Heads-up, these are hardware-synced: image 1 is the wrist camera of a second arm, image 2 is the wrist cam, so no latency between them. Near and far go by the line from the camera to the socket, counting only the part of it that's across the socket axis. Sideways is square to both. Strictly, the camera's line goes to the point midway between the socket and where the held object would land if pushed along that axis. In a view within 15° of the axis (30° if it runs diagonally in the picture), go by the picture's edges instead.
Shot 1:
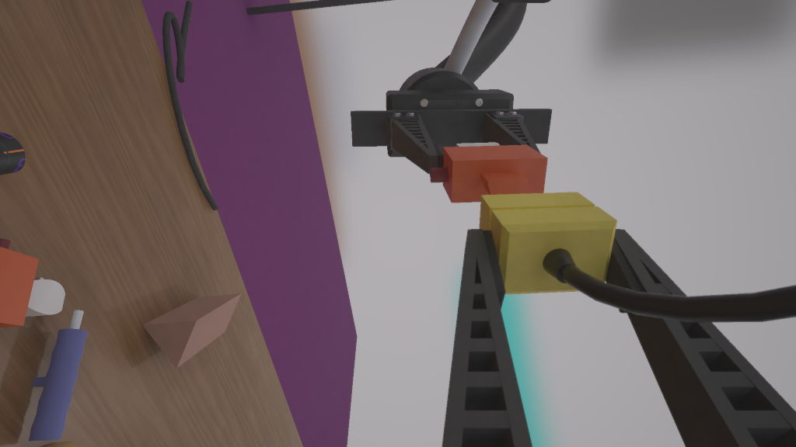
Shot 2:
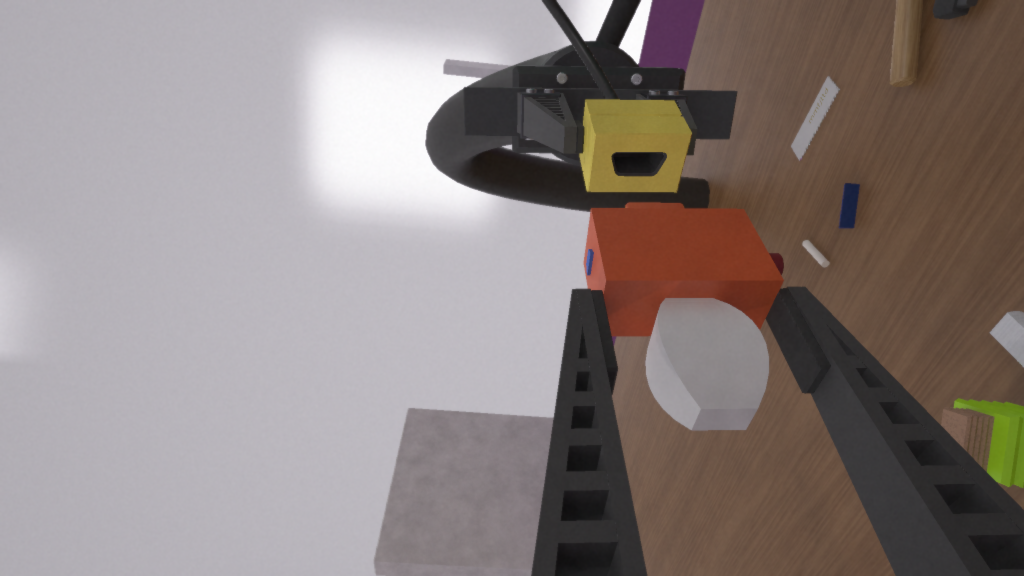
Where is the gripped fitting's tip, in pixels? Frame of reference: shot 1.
(506, 188)
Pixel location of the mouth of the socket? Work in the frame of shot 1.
(525, 224)
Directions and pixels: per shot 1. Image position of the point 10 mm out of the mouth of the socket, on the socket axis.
(515, 212)
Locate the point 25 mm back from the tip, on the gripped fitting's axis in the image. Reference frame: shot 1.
(489, 170)
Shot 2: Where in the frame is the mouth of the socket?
(637, 164)
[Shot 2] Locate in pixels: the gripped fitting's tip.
(651, 212)
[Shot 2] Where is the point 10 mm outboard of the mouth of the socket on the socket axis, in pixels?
(644, 182)
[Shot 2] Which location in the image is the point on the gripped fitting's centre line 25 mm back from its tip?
(674, 278)
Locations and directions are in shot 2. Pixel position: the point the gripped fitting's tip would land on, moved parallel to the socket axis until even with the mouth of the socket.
(632, 157)
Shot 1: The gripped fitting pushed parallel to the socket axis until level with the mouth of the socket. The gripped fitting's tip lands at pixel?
(532, 217)
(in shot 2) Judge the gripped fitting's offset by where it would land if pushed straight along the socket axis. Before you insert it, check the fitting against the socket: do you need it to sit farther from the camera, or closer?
Farther
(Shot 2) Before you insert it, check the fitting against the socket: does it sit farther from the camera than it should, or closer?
Closer
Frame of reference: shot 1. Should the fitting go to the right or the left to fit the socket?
It should go to the left.
